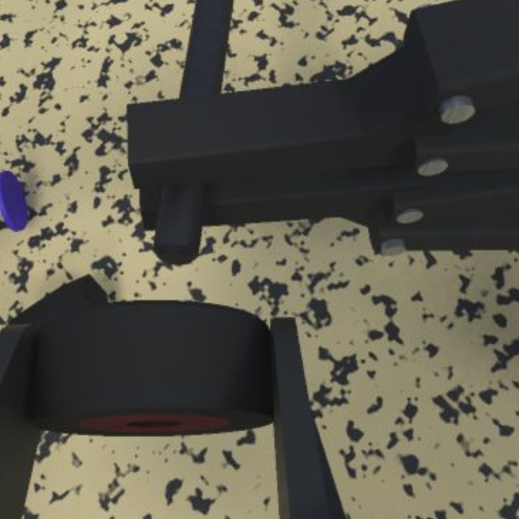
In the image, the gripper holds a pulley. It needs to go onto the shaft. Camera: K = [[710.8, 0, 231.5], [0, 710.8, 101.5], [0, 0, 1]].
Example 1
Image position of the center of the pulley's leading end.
[156, 328]
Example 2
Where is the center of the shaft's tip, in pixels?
[174, 259]
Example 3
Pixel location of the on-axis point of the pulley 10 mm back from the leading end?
[154, 401]
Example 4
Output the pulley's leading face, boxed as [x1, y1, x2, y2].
[40, 298, 269, 351]
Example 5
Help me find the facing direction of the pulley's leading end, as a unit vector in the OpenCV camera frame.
[-0.02, -0.86, 0.51]
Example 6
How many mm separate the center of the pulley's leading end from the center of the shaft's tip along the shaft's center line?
10.5 mm
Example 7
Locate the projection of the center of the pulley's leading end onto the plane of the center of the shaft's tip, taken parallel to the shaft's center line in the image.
[167, 260]
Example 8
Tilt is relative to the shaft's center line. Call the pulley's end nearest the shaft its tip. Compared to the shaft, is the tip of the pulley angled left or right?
Left.
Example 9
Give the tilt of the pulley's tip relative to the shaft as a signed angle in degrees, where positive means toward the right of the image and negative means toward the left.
-8°
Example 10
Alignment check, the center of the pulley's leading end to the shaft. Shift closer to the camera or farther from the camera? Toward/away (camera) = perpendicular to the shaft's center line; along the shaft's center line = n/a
Closer
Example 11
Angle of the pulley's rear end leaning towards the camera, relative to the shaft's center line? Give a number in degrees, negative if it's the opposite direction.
-1
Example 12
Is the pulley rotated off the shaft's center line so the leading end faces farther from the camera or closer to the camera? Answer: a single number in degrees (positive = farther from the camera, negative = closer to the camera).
-1
